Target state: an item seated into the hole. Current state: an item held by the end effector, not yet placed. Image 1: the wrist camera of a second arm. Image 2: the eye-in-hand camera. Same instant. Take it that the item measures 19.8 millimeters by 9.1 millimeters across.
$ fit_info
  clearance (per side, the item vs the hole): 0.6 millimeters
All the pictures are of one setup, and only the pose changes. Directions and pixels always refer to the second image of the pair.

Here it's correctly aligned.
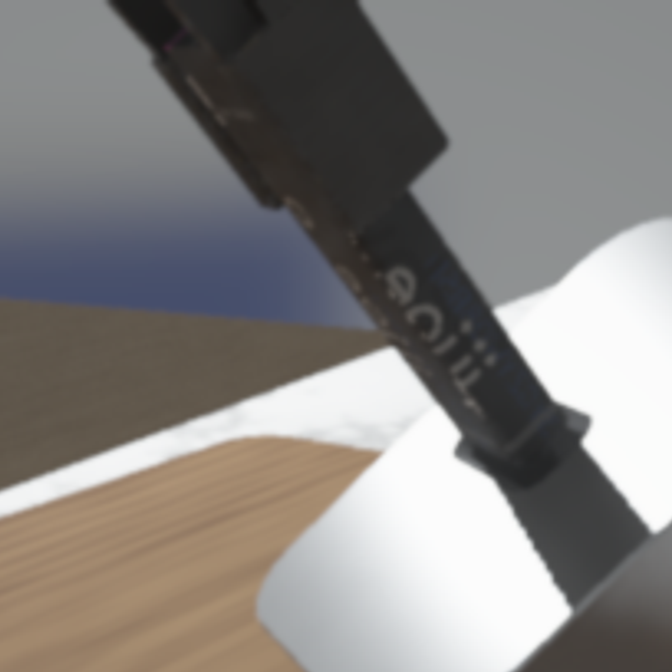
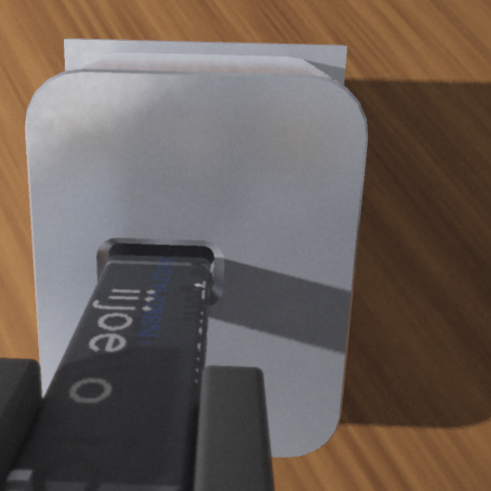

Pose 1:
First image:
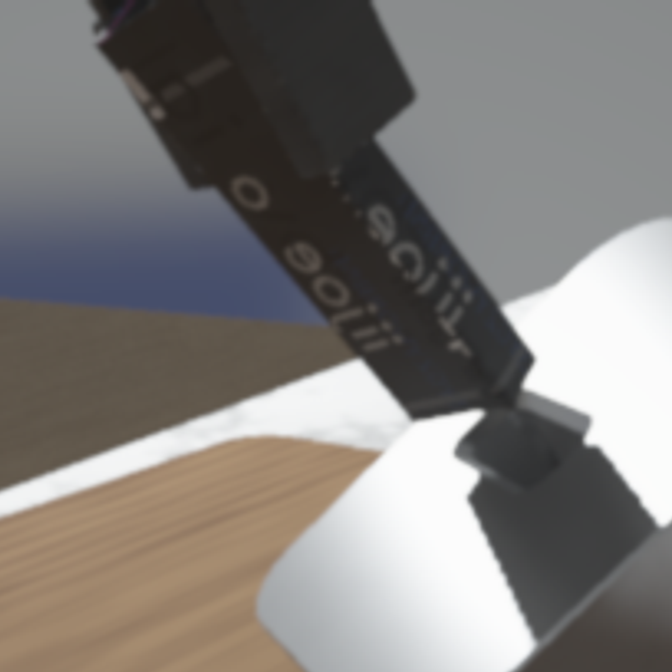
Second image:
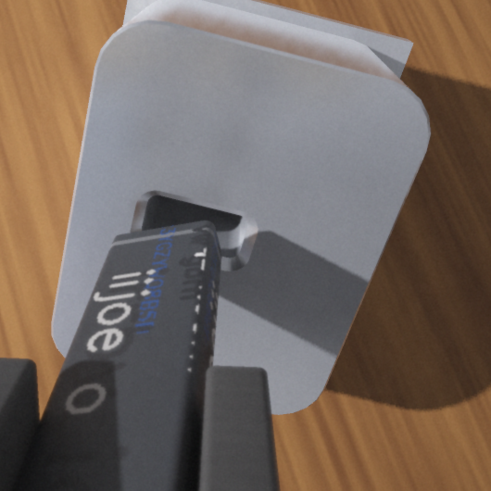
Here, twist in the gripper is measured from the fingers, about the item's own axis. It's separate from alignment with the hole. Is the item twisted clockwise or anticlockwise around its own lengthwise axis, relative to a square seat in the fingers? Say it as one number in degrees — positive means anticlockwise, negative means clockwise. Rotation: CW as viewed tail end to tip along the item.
14
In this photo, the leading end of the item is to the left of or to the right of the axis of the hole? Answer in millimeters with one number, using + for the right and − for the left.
-4.3
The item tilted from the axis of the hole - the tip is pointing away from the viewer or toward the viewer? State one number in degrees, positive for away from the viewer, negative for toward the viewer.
-2
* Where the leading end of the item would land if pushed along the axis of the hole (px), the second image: (172, 228)
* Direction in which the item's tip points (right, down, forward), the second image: [0.06, -0.41, 0.91]
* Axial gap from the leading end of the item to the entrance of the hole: 7.5 mm

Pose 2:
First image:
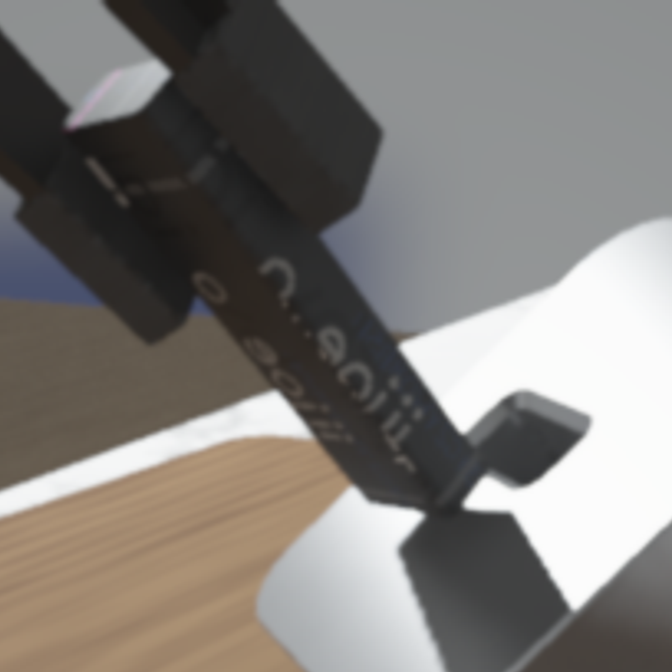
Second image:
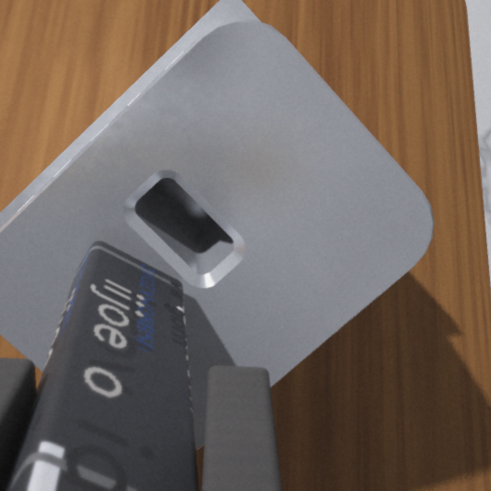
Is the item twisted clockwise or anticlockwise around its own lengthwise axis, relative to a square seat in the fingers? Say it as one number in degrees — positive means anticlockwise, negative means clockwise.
-30
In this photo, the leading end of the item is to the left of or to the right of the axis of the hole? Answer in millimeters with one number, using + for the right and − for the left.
-9.2
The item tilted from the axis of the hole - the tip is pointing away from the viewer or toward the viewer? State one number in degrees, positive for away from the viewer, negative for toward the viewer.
-2
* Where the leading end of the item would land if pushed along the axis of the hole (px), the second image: (132, 271)
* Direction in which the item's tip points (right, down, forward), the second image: [-0.08, -0.24, 0.97]
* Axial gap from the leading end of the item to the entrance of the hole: 3.9 mm
